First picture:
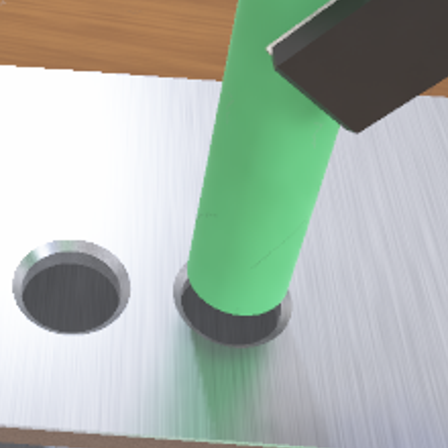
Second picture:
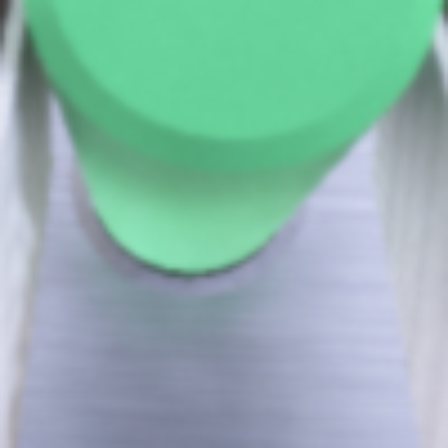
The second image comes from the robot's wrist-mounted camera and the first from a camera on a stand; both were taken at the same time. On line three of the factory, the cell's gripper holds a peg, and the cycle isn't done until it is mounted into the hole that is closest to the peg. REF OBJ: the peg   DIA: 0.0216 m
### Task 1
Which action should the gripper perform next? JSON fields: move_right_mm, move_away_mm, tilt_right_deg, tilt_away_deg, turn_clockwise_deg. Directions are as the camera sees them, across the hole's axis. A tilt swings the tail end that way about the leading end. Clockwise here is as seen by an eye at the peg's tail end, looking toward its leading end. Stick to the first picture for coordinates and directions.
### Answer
{"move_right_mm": 0.1, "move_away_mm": 0.1, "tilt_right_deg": 0, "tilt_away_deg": 0, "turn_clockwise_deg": 0}
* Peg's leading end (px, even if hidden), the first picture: (236, 277)
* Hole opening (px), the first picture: (232, 296)
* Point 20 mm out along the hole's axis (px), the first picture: (247, 237)
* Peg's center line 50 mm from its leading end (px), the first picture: (281, 102)
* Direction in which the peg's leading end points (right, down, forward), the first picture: [-0.04, 0.73, 0.68]
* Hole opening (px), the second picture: (191, 177)
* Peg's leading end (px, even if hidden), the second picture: (192, 168)
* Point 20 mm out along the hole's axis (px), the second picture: (195, 153)
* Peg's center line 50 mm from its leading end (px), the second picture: (208, 87)
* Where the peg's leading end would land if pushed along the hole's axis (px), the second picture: (191, 176)
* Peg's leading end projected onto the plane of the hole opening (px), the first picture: (231, 296)
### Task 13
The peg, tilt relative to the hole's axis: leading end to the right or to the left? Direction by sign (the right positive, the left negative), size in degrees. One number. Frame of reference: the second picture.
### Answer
0
